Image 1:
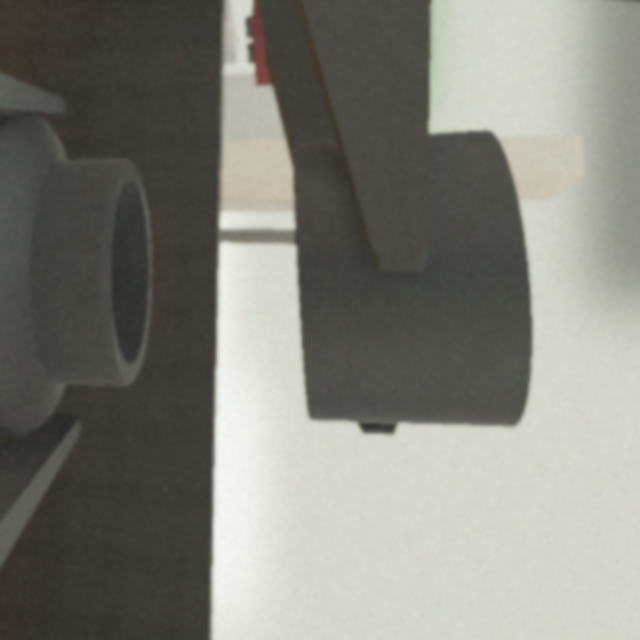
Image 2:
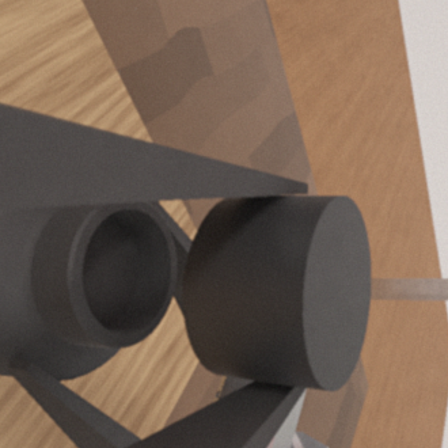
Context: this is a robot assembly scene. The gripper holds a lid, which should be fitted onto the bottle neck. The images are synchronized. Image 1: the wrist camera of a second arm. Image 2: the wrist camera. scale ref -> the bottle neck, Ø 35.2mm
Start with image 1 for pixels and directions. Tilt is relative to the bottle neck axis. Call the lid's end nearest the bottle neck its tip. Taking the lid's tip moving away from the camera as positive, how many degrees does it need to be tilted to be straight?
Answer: -2°

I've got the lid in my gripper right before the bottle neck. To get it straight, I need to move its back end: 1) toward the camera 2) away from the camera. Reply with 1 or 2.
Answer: 2

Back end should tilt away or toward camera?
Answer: away

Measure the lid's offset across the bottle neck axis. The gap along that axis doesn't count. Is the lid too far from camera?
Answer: No

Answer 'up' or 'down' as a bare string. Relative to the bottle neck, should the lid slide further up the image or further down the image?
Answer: up
